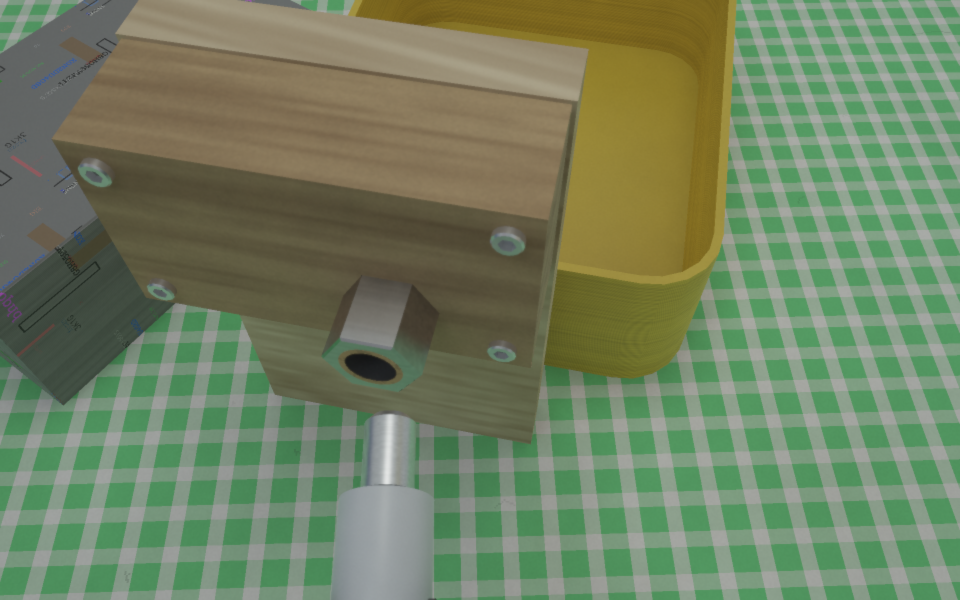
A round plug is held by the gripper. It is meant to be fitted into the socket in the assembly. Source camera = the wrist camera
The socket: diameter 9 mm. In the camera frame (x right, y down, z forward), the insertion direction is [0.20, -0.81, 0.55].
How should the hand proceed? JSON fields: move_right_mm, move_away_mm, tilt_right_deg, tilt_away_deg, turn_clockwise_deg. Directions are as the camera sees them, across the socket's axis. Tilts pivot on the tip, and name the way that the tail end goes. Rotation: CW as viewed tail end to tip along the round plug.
{"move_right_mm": -5.7, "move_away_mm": -2.1, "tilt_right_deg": -13, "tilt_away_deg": 0, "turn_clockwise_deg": 0}
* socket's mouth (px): (370, 367)
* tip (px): (390, 417)
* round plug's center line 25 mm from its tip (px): (383, 572)
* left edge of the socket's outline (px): (344, 359)
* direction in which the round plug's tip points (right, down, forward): [-0.01, -0.86, 0.52]
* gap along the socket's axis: 6.7 mm
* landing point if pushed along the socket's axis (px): (401, 382)
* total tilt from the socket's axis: 13°
